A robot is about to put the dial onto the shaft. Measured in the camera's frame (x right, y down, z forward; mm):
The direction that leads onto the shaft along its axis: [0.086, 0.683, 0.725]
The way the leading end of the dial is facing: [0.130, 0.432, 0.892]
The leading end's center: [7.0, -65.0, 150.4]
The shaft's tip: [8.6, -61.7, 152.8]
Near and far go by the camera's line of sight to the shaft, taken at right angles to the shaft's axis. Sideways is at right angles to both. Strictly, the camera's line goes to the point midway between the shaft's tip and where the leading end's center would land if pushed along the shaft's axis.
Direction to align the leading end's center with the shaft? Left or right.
right
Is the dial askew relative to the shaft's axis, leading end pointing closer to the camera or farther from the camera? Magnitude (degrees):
17.3° farther
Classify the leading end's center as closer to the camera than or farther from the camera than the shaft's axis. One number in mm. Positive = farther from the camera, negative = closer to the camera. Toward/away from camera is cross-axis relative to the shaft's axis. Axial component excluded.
0.7
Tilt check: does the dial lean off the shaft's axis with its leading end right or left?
right
